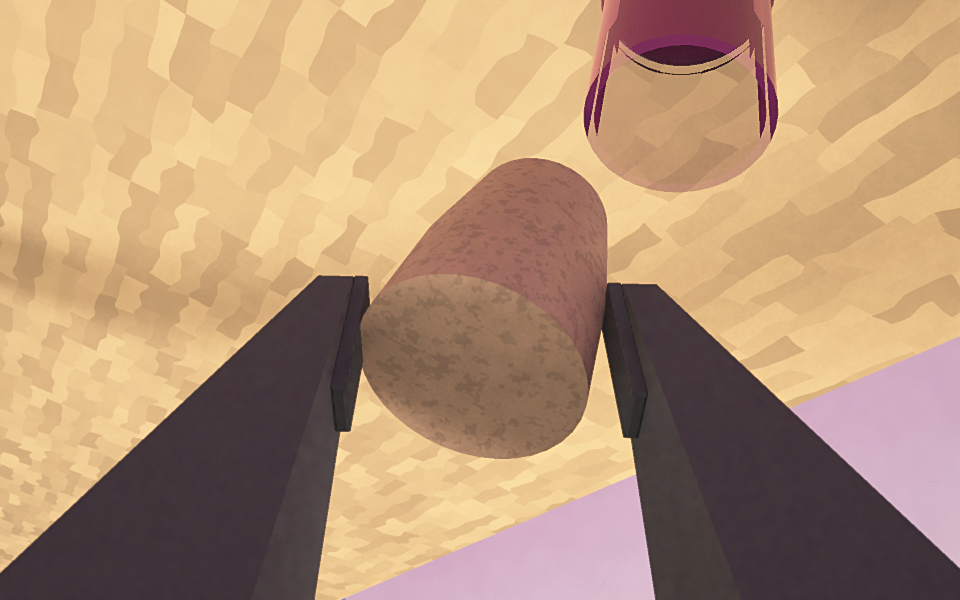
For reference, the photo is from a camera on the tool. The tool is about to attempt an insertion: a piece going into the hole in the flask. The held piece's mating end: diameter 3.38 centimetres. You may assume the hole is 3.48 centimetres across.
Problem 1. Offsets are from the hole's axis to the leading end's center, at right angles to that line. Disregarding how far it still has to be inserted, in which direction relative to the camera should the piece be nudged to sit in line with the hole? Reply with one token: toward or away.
toward
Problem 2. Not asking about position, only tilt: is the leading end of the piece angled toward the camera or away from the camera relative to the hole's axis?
Away
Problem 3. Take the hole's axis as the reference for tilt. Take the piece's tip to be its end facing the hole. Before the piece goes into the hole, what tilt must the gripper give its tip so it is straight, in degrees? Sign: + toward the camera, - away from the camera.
+12°
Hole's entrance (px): (677, 120)
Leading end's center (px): (538, 221)
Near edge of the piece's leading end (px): (545, 159)
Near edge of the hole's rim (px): (693, 45)
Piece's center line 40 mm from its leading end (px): (479, 351)
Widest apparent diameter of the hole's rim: 172 px
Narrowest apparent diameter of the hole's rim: 139 px
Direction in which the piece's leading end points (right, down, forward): [0.28, -0.58, 0.77]
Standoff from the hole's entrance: 29.7 mm
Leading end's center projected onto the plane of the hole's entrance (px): (559, 128)
